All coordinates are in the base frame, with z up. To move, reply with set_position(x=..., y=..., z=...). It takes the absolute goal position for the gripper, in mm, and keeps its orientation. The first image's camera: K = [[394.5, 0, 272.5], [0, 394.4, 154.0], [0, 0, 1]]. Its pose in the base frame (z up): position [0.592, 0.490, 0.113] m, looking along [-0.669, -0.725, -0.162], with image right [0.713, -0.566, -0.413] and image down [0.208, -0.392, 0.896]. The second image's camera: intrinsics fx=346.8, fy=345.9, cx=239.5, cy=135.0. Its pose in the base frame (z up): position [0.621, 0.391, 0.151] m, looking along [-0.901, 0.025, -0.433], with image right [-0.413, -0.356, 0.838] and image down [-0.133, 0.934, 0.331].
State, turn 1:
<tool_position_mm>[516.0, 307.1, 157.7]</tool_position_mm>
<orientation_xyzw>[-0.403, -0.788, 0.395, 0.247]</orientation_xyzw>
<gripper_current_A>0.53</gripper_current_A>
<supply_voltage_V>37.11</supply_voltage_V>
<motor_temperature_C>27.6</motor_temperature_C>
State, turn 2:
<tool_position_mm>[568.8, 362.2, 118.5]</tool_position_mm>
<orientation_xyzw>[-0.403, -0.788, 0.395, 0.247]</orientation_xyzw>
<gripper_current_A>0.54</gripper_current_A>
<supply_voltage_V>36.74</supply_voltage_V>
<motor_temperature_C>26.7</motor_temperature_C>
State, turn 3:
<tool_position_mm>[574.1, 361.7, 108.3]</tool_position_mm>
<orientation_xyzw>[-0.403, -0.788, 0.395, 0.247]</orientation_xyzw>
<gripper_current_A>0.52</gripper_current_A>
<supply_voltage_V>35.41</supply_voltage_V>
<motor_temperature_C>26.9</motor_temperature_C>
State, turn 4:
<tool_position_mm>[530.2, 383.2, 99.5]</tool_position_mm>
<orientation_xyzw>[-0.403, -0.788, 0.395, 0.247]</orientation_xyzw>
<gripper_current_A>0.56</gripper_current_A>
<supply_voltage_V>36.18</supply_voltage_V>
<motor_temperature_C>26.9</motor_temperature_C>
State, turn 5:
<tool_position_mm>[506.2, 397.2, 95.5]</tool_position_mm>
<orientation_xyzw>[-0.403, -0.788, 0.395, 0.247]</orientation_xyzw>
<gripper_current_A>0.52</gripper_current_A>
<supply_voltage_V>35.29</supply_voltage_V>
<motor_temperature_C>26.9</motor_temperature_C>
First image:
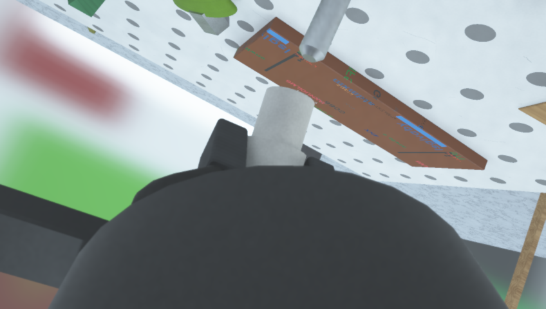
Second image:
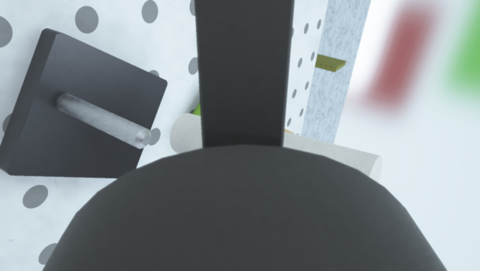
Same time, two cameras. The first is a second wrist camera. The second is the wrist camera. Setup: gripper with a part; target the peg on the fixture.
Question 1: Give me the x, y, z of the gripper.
[506.2, 397.2, 95.5]
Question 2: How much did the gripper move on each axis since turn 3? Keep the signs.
[-67.9, 35.5, -12.8]
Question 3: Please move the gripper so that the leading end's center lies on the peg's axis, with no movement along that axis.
set_position(x=513.7, y=404.7, z=95.5)
